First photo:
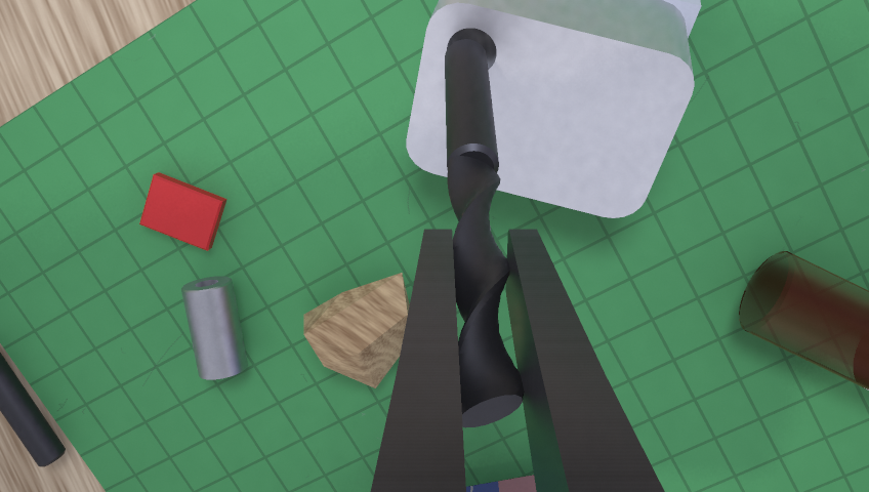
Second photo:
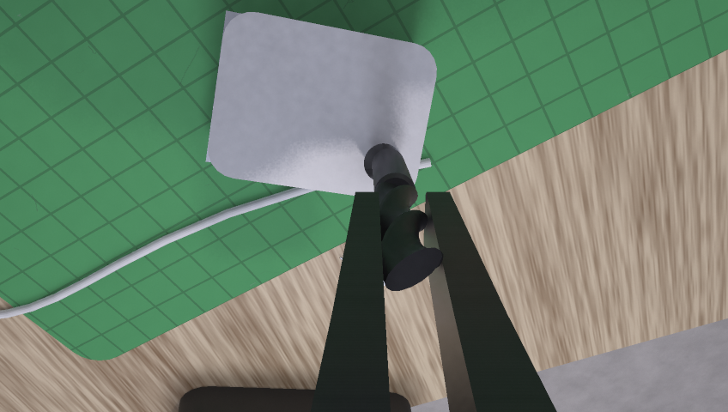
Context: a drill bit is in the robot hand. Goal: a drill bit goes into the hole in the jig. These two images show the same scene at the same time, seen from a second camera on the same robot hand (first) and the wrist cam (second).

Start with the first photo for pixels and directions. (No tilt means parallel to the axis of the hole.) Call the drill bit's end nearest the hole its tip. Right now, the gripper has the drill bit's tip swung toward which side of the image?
Left
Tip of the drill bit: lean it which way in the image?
Right
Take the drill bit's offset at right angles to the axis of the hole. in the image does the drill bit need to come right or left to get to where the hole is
right
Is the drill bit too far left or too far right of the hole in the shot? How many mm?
Left, 1.0 mm
